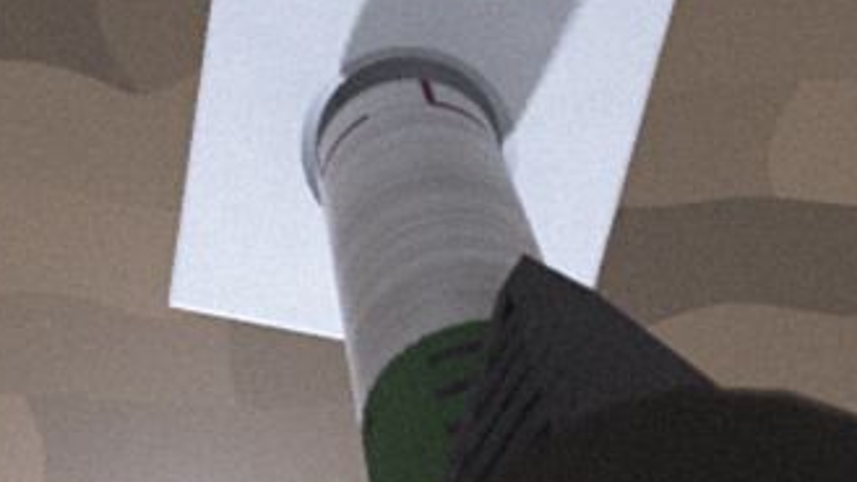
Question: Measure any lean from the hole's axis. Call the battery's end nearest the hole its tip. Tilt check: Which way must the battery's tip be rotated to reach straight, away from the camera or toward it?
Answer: The tip must be rotated 6° away from the camera.
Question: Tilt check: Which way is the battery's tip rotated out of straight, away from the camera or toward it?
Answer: The tip is rotated 6° toward the camera.
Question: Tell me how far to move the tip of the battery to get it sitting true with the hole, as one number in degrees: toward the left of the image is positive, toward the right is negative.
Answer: -10°
